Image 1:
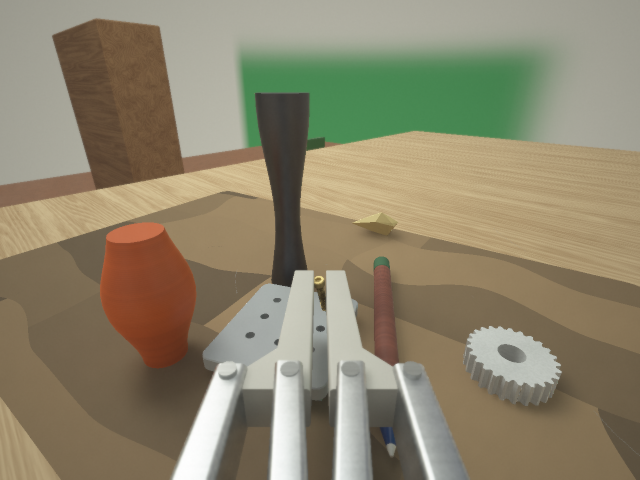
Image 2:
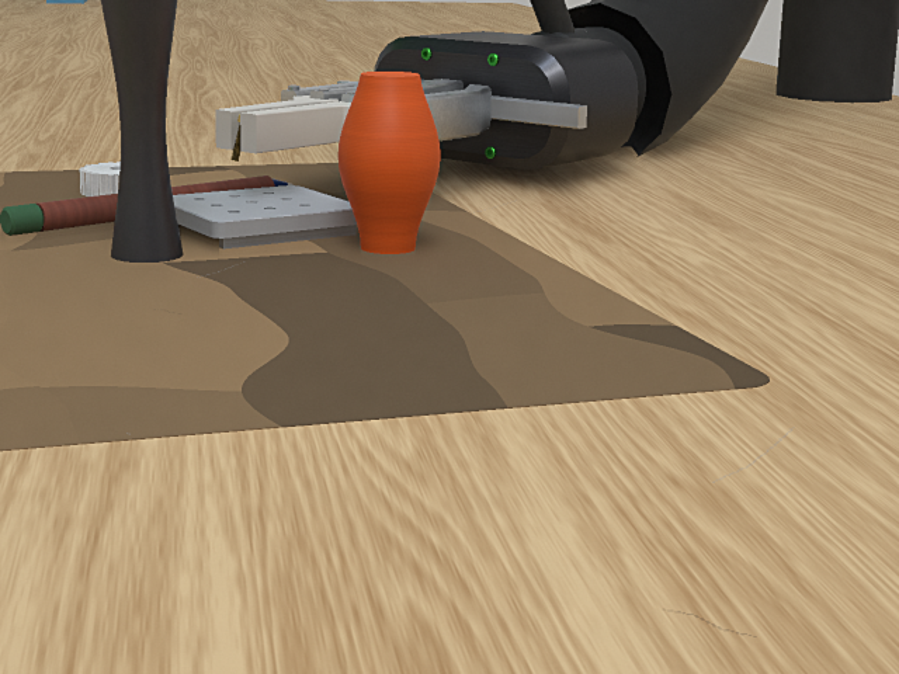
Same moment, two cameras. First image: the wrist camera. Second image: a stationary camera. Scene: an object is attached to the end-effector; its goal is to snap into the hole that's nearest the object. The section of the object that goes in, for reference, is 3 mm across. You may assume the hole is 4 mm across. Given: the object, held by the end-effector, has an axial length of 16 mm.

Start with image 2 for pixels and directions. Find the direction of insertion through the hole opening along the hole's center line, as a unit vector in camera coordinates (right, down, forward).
[-0.02, 0.96, 0.26]

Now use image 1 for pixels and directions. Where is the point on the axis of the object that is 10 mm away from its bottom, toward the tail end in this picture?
(320, 291)

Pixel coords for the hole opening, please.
(320, 328)

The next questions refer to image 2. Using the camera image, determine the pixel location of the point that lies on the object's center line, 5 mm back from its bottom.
(237, 146)

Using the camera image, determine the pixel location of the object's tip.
(234, 160)

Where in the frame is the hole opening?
(234, 196)

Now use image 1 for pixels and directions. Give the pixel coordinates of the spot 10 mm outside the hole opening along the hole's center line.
(320, 309)

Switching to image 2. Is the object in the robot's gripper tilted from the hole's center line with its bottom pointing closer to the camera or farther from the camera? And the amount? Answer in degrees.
0.4 deg closer

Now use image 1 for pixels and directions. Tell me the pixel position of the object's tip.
(325, 308)

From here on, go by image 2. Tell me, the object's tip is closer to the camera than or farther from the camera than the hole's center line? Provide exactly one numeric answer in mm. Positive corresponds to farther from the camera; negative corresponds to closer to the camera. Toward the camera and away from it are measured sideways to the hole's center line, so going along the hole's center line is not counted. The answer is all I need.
2.9

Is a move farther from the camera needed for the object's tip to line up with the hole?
no

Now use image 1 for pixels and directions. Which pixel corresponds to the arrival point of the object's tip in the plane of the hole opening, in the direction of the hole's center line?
(324, 331)

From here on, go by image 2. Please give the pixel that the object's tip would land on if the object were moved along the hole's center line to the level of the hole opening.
(234, 194)

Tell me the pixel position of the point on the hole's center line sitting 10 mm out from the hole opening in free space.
(234, 167)
